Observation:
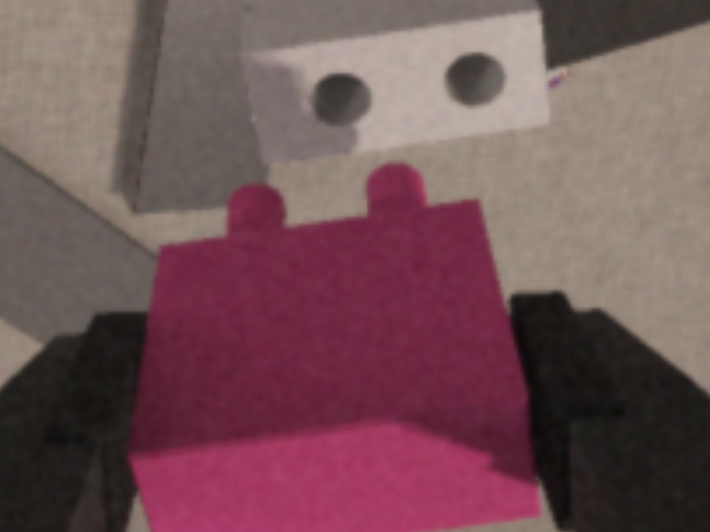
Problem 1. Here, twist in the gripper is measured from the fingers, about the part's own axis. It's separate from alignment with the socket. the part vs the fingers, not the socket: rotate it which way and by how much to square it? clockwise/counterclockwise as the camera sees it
clockwise, 7°
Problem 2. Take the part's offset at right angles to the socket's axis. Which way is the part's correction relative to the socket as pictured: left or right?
Right
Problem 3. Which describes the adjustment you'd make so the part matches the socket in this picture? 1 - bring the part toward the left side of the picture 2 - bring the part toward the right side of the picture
2
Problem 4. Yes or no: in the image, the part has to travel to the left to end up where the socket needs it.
No
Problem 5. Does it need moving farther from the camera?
No.
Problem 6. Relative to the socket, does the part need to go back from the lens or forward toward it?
Forward toward the lens, 8.0 mm.
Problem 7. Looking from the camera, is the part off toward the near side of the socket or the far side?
Far side
